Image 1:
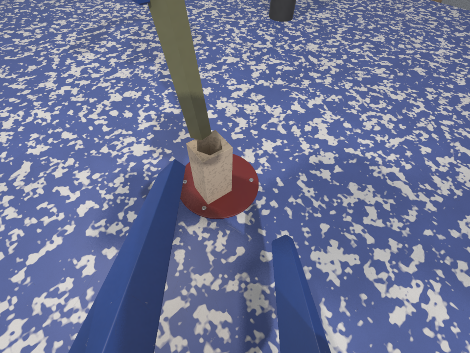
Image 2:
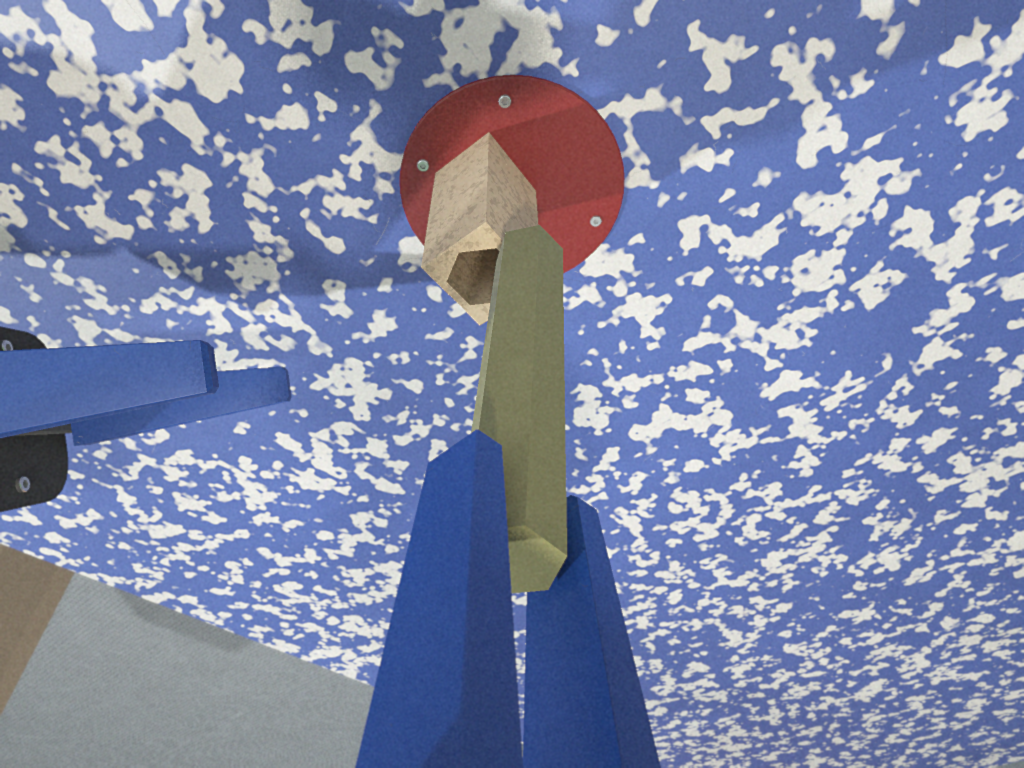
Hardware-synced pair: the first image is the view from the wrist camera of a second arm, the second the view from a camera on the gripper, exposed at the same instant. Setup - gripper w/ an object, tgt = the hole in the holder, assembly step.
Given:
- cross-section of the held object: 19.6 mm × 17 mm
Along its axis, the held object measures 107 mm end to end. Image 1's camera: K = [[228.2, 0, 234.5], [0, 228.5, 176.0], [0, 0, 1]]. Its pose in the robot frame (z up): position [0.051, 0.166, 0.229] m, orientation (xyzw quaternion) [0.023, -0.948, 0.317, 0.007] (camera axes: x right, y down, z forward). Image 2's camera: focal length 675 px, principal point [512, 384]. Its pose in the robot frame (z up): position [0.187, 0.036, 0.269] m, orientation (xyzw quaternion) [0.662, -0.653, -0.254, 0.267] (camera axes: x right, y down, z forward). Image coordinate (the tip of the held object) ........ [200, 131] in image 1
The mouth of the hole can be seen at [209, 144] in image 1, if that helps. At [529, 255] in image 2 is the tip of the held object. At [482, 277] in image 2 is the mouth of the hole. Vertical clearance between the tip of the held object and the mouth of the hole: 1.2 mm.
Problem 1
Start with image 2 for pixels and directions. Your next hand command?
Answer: Swing the object's tail end 4 deg to the right and 5 deg away from the viewer, pivoting on its tip. Turn it 7 deg clockwise, as seen from its tail end. Move the object 14 mm to the left and 8 mm away from the viewer. Then slide it straight in.
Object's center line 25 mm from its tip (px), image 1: [193, 106]
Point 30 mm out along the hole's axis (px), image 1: [206, 113]
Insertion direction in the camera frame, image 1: [-0.03, 0.60, 0.80]
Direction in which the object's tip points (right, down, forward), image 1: [0.06, 0.55, 0.83]
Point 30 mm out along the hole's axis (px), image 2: [480, 342]
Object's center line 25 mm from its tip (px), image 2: [526, 300]
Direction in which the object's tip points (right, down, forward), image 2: [0.05, -0.62, 0.78]
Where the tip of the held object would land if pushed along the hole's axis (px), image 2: [529, 253]
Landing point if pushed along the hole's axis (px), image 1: [200, 132]
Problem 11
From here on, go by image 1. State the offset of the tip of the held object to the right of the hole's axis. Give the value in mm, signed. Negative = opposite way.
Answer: -6
